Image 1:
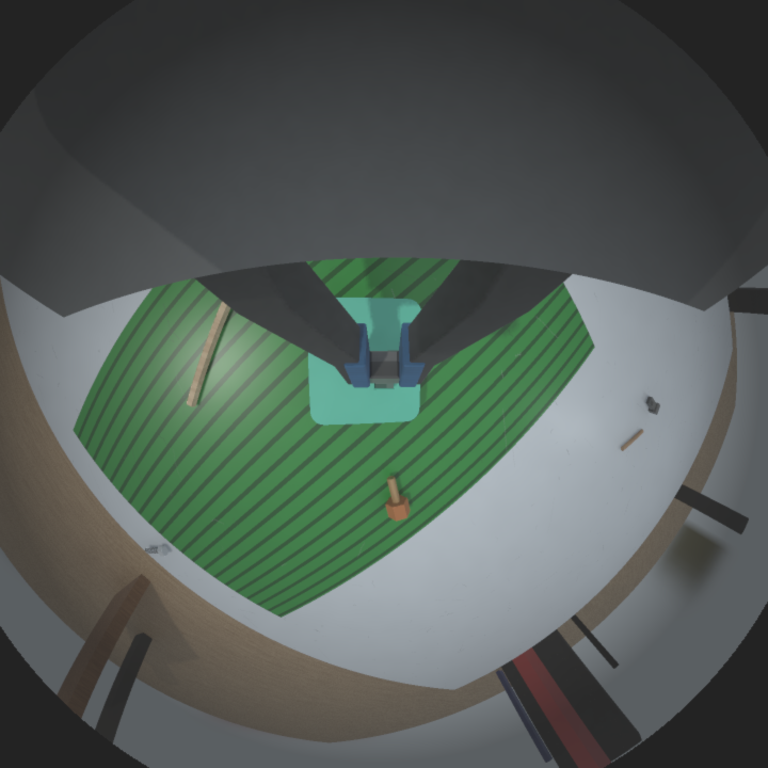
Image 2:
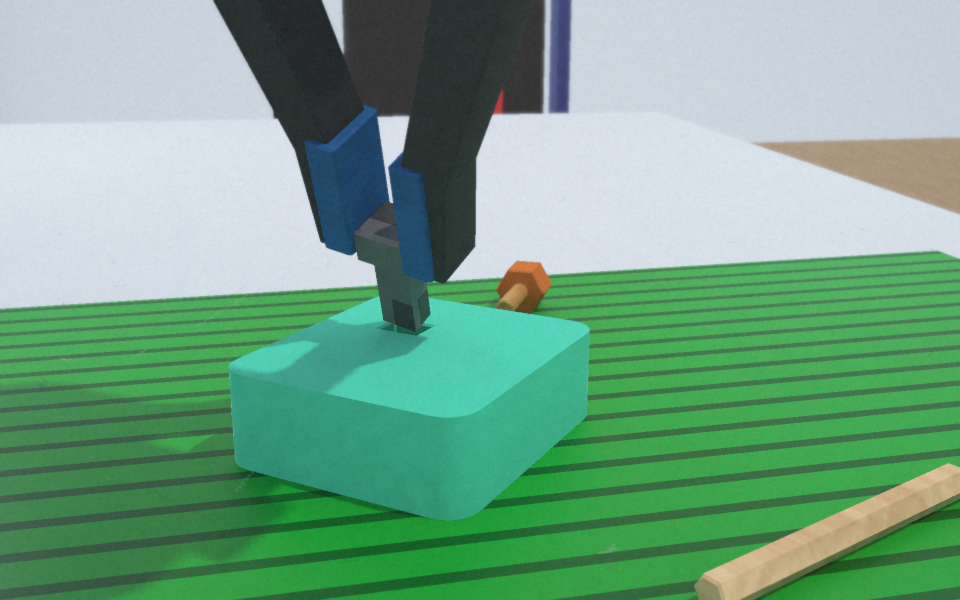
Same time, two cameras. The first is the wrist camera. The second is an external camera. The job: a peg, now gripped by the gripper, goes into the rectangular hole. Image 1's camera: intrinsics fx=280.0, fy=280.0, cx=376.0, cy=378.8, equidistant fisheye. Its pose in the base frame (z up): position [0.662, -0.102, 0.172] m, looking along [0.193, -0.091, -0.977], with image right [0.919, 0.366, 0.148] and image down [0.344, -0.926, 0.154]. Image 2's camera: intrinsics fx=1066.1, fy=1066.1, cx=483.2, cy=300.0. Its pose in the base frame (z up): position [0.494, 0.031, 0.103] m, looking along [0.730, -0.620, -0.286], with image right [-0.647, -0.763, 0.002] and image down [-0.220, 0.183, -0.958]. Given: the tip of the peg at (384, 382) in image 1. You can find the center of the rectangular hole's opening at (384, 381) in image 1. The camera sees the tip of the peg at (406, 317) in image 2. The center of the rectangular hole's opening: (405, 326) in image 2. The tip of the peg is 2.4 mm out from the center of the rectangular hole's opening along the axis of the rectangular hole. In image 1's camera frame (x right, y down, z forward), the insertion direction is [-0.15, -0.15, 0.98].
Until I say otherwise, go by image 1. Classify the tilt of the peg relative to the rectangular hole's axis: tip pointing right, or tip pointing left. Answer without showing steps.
right
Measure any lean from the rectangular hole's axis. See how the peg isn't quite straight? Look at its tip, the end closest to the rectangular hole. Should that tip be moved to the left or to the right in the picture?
Left
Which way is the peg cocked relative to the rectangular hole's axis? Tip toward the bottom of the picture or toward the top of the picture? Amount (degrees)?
down, 25.2°
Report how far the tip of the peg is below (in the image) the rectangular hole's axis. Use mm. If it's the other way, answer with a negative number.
0.2
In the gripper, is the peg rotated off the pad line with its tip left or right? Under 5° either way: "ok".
ok
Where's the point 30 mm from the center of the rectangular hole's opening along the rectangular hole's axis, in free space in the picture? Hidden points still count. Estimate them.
(395, 391)
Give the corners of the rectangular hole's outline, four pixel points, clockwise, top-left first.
(374, 373), (393, 373), (393, 388), (374, 388)
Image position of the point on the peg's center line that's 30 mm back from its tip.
(384, 363)
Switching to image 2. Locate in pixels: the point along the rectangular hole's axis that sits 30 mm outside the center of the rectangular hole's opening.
(403, 206)
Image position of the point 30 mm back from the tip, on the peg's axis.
(393, 222)
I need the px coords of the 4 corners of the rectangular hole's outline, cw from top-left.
(378, 328), (396, 319), (433, 325), (415, 334)
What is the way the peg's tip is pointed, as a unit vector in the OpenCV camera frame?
[0.05, 0.72, 0.69]
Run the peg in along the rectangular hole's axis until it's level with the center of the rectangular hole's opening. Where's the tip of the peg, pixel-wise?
(407, 326)
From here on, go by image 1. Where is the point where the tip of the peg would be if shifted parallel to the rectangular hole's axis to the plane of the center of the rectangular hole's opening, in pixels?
(383, 381)
